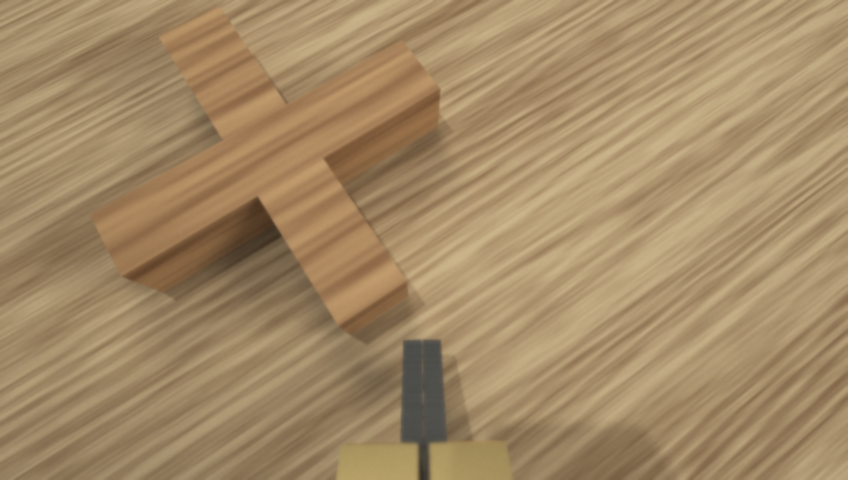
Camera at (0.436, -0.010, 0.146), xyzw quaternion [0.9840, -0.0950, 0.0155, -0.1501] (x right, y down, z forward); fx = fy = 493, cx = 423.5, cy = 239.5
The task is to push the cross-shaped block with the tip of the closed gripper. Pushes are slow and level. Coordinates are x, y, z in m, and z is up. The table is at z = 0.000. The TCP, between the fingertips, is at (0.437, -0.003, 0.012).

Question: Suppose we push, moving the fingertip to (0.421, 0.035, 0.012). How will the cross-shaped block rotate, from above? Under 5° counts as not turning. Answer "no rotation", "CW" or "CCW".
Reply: no rotation

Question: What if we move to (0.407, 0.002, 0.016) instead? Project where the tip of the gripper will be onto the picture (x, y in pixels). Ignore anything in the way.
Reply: (300, 366)

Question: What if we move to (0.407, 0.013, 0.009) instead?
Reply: (303, 328)
